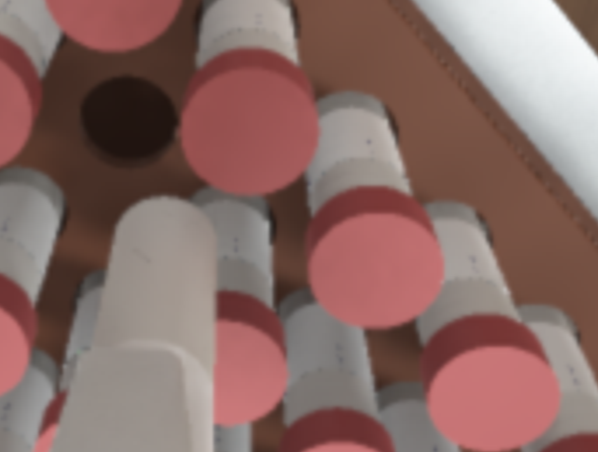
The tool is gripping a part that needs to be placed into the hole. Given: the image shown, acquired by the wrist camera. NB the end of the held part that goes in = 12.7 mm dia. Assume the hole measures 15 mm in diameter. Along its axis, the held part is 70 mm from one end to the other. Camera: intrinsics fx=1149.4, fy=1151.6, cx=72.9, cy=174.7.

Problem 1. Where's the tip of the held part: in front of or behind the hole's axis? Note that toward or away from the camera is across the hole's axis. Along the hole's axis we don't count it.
behind
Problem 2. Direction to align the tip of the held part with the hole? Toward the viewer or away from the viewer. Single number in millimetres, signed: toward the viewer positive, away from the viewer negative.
1.7
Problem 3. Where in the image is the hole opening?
(127, 123)
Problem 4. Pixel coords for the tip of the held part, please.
(165, 240)
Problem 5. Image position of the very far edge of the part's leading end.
(158, 280)
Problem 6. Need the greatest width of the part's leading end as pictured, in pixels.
92 px
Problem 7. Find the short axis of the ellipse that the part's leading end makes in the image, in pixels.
82 px
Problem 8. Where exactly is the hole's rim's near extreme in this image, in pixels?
(135, 76)
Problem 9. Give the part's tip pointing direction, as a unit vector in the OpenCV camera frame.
[0.12, -0.39, 0.91]
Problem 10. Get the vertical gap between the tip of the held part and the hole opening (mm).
31.3 mm
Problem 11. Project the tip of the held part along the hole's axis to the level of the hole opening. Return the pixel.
(177, 142)
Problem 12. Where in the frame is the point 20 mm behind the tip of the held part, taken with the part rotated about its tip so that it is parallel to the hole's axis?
(156, 326)
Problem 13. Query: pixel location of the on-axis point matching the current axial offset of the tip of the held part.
(106, 217)
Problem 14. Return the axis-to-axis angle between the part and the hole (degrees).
2°
